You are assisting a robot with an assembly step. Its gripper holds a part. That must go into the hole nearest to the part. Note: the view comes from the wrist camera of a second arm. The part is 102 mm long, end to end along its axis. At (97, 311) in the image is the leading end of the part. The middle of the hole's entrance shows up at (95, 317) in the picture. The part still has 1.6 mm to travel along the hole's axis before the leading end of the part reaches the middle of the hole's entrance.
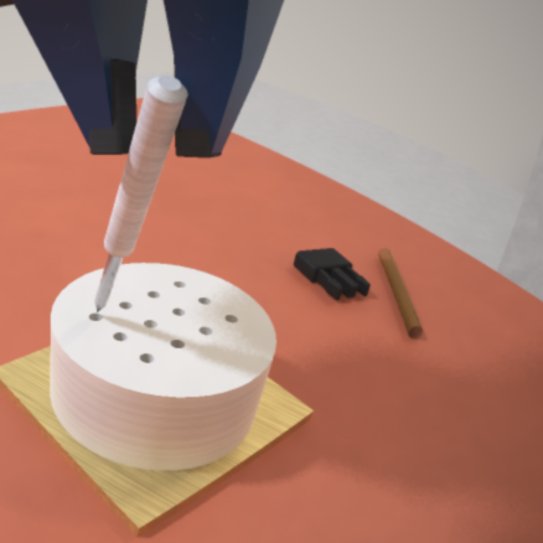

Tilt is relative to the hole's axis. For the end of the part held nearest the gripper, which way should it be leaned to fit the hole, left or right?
left
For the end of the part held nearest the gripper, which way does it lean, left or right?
right
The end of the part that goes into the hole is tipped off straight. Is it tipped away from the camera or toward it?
away
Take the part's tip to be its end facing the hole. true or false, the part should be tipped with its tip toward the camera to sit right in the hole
true
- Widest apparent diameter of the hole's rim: 14 px
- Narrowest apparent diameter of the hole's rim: 8 px
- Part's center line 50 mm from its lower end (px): (125, 225)
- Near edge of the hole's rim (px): (95, 321)
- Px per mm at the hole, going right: 2.8
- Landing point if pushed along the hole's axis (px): (97, 315)
